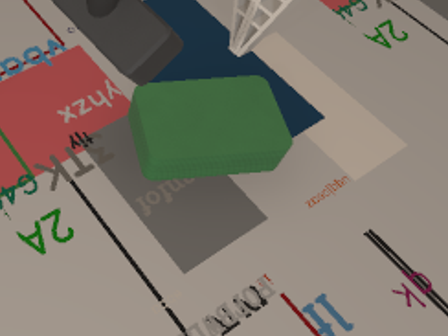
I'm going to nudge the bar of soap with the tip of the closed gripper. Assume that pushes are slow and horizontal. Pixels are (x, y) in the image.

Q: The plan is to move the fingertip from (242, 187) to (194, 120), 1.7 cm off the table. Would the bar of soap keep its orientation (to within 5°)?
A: No
